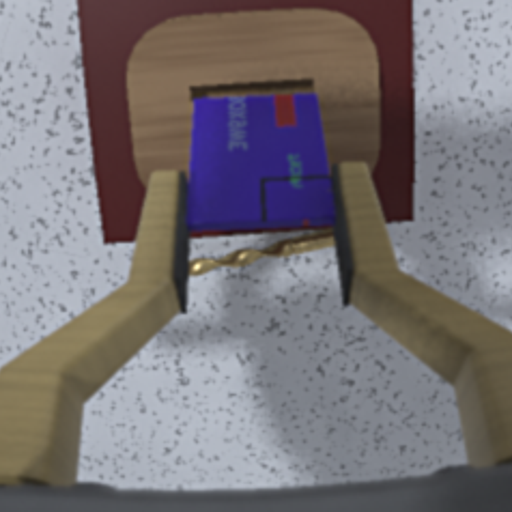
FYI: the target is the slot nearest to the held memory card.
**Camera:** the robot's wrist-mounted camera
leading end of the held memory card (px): (255, 99)
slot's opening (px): (252, 89)
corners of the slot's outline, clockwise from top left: (189, 86), (313, 78), (314, 93), (190, 102)
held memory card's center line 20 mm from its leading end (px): (258, 171)
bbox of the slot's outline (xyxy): [189, 78, 314, 102]
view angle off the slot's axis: 9 deg
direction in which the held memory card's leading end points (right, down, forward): [-0.03, -0.69, 0.73]
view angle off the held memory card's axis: 39 deg
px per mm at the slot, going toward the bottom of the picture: 4.9
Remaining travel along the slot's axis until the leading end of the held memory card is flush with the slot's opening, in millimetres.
Unclear when looking along the axis: roughly 1 to 15 mm. A look from the side would help.
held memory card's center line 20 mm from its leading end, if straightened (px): (262, 119)
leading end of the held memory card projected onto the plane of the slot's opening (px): (254, 96)
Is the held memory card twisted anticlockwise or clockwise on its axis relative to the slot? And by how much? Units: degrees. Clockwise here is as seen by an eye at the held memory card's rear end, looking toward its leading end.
0 deg
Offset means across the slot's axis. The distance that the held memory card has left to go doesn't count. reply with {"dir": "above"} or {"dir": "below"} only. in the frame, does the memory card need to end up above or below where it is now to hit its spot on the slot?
{"dir": "above"}
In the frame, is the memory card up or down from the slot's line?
It's down from the line in the frame.
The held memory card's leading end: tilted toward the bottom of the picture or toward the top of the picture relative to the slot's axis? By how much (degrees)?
up, 29 deg
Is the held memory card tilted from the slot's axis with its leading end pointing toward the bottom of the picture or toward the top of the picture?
up
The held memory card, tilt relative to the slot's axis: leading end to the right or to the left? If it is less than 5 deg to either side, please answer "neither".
neither
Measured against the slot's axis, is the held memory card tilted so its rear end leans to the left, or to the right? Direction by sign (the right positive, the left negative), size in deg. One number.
-1
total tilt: 29 deg
